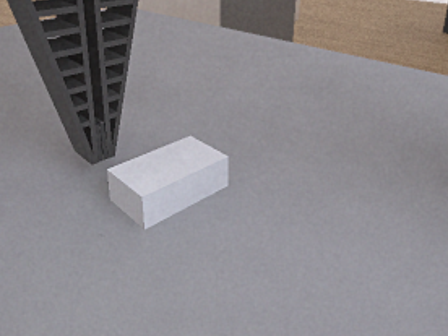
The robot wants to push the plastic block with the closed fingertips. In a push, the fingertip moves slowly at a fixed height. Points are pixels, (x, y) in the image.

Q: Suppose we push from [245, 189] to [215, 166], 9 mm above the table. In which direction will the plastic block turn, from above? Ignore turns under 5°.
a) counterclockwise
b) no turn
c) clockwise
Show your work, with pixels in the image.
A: In the image, it goes mostly left.
The center of mass is at [169, 177].
The push's line passes above the center of mass.
Pushing left, above the center of mass, turns it counterclockwise.
Answer: a
